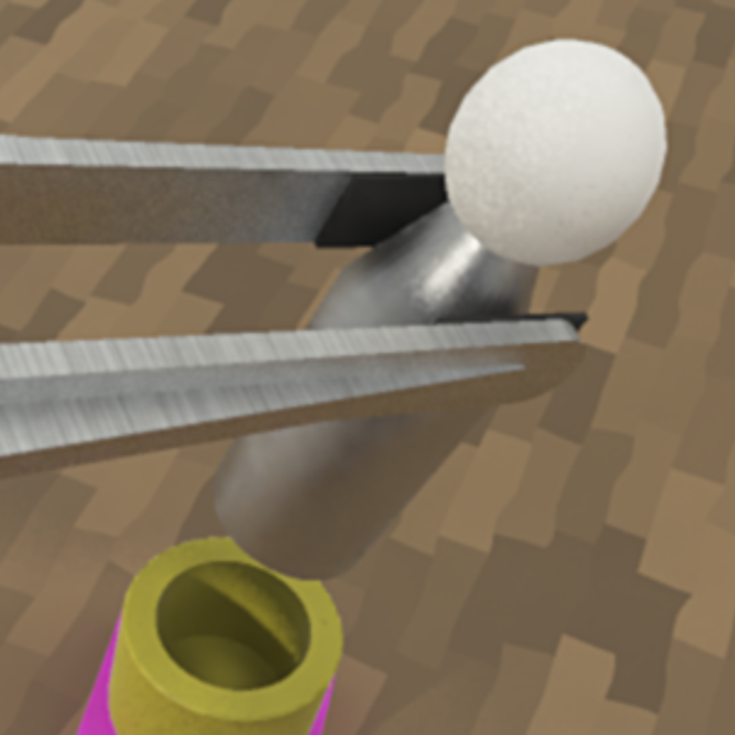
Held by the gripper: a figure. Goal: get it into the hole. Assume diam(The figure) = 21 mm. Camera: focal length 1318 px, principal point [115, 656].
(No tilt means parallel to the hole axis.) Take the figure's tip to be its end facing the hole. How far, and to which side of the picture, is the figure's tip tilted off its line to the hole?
13.3° to the left
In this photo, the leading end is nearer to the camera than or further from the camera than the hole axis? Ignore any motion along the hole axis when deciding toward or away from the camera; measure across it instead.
Further
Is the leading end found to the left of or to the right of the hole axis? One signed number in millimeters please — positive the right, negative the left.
+2.6
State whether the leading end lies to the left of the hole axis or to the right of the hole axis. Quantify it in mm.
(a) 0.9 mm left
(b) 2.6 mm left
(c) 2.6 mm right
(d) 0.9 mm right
c
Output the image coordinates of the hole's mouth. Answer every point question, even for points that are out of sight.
[233, 623]
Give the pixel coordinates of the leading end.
[289, 511]
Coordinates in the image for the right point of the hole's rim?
[309, 647]
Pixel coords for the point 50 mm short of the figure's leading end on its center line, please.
[521, 198]
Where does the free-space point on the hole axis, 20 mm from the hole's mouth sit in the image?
[261, 531]
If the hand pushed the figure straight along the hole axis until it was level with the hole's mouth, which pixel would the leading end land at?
[254, 618]
